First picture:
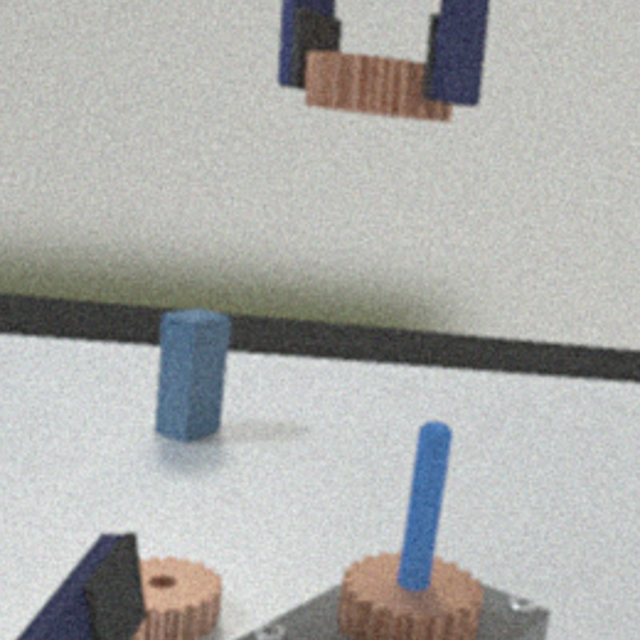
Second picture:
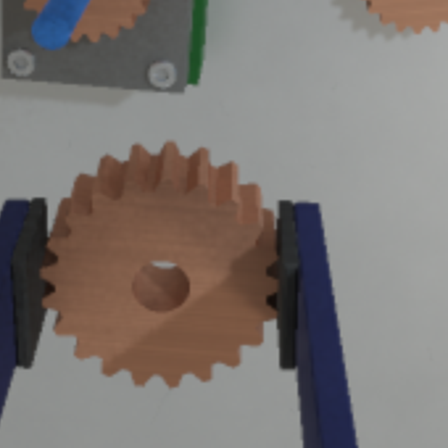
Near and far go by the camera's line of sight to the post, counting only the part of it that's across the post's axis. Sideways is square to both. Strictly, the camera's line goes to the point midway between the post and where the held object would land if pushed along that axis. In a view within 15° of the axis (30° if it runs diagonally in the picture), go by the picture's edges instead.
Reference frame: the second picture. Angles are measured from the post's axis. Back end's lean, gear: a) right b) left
a
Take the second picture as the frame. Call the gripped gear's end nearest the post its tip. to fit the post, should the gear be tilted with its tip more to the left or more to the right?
right
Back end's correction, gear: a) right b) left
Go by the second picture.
b
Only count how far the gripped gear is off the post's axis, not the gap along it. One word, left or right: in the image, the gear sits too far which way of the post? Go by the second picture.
right
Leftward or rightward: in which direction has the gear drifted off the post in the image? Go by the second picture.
Rightward
